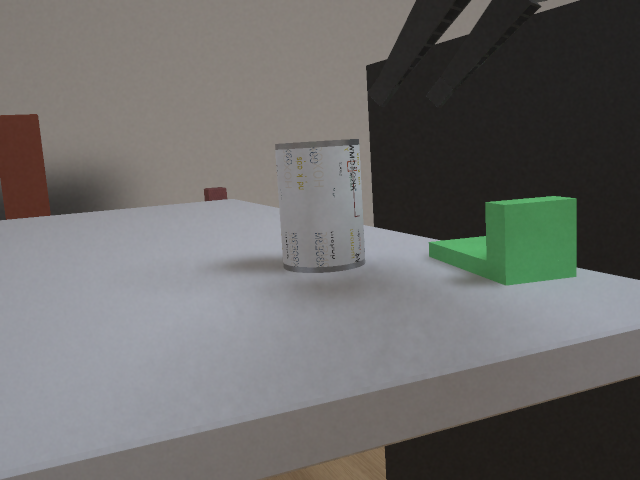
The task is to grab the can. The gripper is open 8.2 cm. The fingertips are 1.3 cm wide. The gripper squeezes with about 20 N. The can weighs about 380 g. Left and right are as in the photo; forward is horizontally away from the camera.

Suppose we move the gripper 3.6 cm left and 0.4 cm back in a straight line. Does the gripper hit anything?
No
